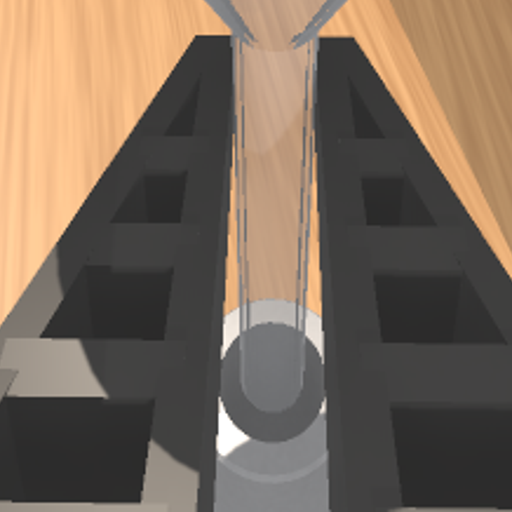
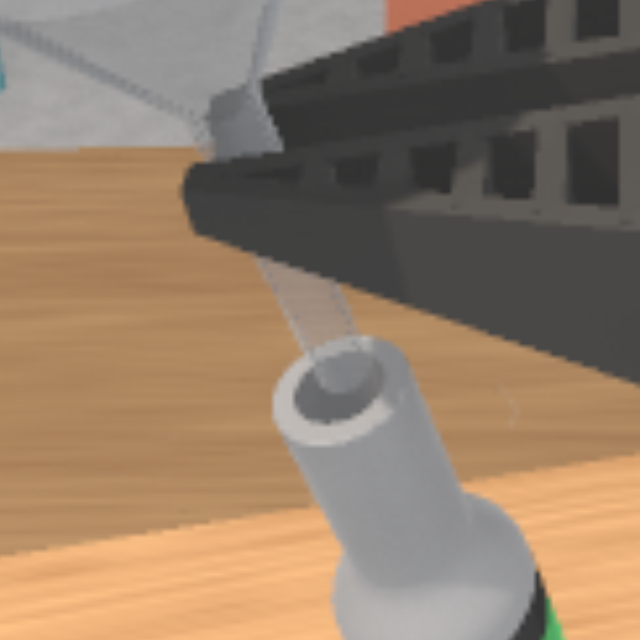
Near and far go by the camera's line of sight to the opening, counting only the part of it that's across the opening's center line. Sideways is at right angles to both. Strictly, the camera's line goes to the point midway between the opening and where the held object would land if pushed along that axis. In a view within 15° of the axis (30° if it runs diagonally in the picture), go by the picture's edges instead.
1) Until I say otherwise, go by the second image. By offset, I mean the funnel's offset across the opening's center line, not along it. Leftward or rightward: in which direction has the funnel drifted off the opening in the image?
Rightward
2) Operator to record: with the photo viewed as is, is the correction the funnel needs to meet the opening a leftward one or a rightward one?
Leftward
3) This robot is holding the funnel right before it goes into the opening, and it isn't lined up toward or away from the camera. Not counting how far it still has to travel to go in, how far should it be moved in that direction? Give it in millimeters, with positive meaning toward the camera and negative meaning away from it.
-0.8 mm
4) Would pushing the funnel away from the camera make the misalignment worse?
No
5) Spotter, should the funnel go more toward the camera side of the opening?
No
